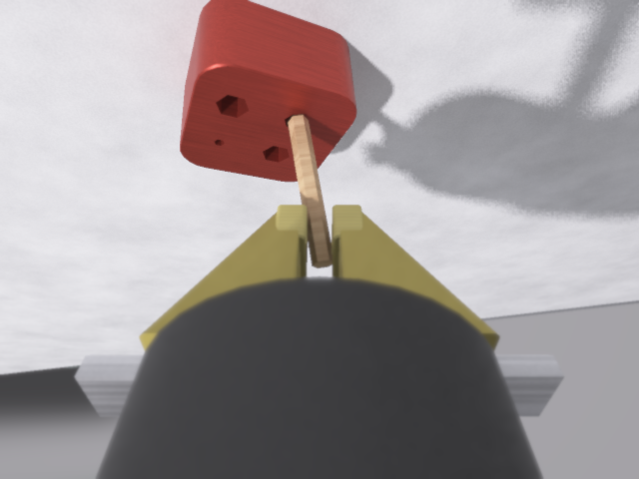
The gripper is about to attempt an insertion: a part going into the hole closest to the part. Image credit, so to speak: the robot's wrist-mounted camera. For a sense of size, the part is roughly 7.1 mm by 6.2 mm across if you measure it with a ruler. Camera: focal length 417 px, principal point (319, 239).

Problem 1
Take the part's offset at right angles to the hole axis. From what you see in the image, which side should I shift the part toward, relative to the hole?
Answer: The left
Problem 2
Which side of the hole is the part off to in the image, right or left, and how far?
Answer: Right, 1 mm
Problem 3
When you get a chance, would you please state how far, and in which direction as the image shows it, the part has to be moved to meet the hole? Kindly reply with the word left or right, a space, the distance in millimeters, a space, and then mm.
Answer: left 1 mm
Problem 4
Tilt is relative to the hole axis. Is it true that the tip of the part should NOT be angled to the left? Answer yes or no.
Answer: yes
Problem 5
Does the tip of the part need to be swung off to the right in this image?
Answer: Yes.
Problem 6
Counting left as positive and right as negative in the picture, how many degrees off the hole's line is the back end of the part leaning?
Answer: -5.6°
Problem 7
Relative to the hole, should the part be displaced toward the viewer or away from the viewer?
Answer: Away from the viewer
